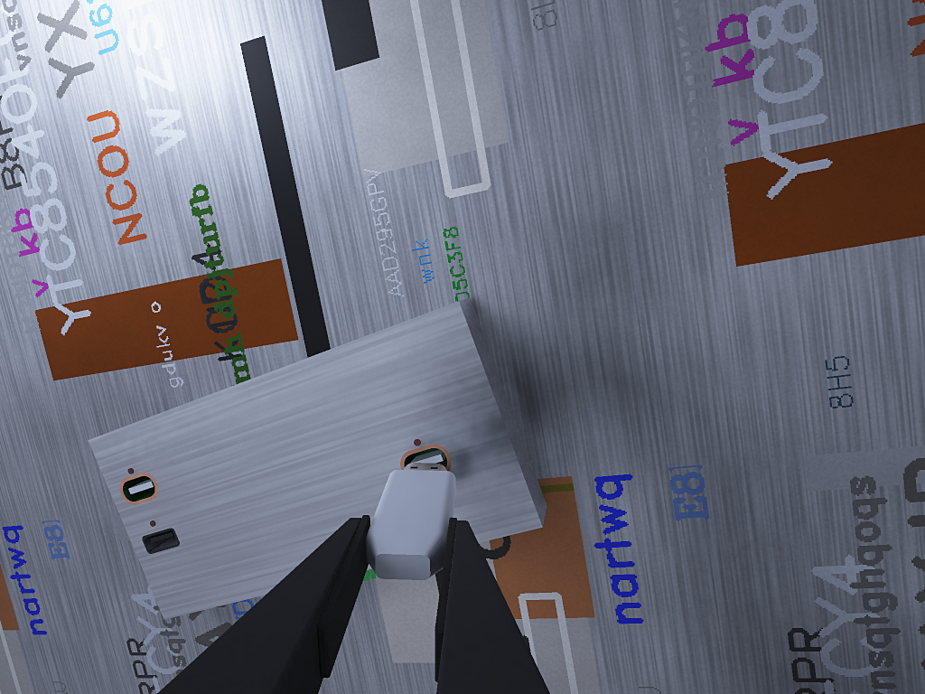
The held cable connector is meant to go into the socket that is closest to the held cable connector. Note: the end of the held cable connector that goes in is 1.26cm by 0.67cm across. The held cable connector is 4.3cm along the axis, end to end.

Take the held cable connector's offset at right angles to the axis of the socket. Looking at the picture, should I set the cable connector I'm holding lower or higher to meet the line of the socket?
higher
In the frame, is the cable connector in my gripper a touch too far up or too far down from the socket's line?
down
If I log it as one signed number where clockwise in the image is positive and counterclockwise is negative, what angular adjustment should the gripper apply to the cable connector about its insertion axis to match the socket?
-22°
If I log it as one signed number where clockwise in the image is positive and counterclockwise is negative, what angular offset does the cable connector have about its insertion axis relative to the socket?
22°
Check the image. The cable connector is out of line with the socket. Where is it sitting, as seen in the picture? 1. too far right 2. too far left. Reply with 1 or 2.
1
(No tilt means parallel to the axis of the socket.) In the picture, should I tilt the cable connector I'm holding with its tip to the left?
No
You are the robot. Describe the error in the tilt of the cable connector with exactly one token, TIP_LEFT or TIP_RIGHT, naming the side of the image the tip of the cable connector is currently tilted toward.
TIP_LEFT
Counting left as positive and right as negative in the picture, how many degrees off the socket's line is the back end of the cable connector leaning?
-11°
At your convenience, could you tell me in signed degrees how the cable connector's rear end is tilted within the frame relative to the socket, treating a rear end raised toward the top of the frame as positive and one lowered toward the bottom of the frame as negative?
-4°
